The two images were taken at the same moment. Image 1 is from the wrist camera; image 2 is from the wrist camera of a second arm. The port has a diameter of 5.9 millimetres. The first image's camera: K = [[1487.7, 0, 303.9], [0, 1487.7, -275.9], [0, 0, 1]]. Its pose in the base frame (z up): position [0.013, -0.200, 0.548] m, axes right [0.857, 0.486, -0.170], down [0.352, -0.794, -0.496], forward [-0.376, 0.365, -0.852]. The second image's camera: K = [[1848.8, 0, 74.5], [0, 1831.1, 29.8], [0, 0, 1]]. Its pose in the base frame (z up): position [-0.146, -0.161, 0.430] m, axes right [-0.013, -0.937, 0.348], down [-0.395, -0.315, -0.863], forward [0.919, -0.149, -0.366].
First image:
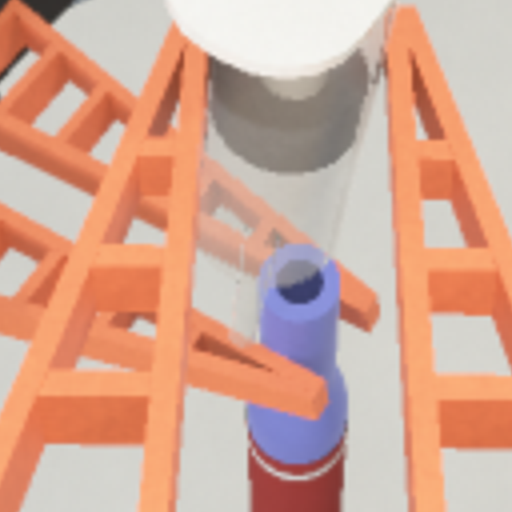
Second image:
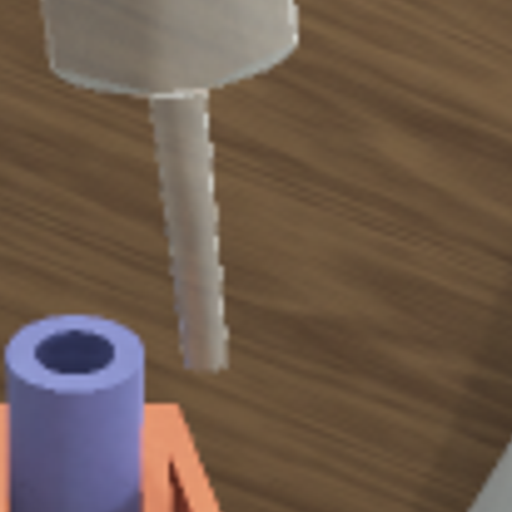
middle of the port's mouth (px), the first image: (299, 281)
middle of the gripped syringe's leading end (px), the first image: (242, 334)
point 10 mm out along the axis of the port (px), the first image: (300, 239)
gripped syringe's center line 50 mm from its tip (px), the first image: (294, 65)
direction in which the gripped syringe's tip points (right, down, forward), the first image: [-0.13, 0.78, 0.62]
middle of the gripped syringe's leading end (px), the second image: (205, 361)
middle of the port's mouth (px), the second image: (75, 352)
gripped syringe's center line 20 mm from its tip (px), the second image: (178, 107)
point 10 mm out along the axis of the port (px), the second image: (75, 233)
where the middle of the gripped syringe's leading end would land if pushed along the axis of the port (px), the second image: (205, 367)
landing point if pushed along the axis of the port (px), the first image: (243, 336)

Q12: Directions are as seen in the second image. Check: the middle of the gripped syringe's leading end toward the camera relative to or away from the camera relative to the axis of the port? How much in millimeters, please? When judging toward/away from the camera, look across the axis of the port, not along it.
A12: toward, 2 mm

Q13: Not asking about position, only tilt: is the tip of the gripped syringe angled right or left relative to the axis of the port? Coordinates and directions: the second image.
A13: right

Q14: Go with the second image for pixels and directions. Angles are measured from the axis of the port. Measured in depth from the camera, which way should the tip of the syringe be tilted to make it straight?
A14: Away from the camera

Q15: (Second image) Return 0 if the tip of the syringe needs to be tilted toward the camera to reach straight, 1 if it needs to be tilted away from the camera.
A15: 1
